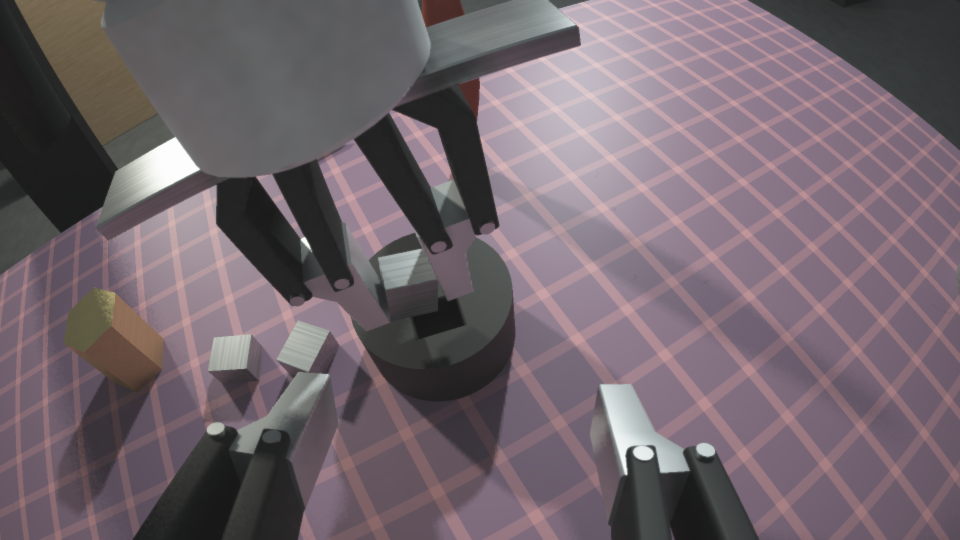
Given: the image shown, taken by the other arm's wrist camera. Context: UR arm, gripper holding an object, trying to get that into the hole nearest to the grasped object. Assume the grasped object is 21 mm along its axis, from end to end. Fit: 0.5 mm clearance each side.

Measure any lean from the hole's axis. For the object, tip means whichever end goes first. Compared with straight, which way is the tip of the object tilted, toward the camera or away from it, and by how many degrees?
Away from the camera, 5°

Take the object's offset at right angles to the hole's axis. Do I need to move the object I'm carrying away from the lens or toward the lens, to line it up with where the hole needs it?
I need to move it toward the lens.

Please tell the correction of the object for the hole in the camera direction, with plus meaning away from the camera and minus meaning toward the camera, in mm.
-2.9 mm

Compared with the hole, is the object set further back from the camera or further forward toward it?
Further back

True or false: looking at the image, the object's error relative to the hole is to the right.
False

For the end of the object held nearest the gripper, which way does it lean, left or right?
right

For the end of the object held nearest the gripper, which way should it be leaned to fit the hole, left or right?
left
